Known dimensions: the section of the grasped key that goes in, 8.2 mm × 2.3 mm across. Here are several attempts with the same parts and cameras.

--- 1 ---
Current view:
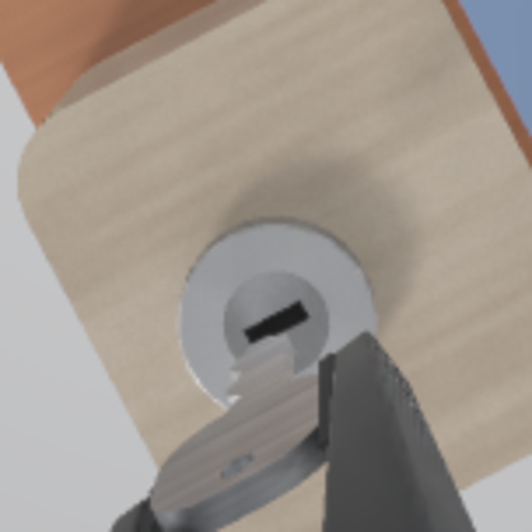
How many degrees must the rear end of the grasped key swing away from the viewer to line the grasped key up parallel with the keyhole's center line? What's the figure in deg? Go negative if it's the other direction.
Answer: 1
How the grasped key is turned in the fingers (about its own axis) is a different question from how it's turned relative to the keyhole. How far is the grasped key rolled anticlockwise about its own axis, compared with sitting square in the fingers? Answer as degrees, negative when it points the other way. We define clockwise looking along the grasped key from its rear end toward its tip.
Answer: -9
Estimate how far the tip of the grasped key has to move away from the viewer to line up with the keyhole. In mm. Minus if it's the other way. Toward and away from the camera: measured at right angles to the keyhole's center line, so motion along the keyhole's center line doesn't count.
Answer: -1
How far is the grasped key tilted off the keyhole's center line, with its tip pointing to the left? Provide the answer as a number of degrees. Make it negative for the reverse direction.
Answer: -1
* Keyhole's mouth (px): [276, 324]
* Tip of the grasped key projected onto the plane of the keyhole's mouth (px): [265, 327]

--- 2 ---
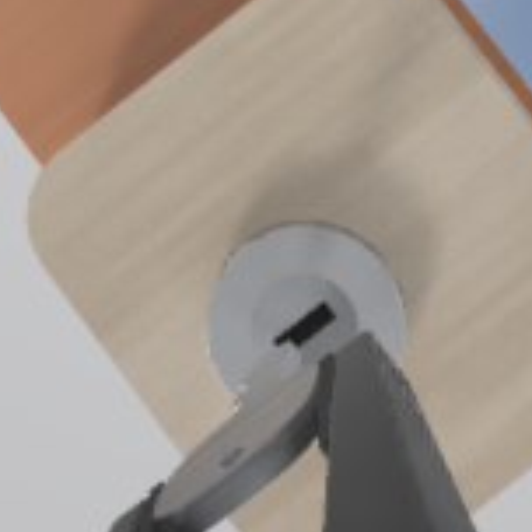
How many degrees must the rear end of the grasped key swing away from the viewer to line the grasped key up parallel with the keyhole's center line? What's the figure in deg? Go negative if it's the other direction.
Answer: 0
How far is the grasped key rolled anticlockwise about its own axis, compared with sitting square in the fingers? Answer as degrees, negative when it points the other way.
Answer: 0
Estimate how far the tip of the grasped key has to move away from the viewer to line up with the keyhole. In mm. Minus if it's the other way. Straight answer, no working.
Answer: -4
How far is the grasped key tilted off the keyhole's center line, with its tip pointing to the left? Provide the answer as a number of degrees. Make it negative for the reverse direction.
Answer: 0
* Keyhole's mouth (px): [304, 329]
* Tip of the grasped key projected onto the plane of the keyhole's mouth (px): [275, 349]

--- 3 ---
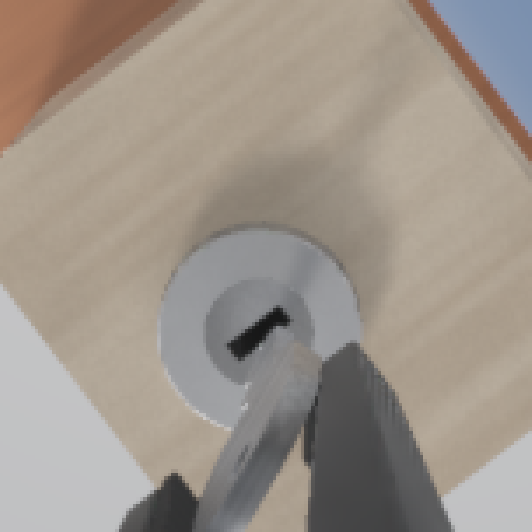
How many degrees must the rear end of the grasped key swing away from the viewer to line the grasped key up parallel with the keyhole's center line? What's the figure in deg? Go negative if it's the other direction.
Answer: 2
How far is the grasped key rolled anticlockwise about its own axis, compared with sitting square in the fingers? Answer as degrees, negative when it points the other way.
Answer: 22
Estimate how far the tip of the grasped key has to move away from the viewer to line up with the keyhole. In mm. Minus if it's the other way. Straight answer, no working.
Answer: -1
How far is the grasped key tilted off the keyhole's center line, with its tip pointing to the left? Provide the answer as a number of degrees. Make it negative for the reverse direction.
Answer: -1
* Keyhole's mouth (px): [259, 332]
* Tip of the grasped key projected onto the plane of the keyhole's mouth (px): [270, 344]
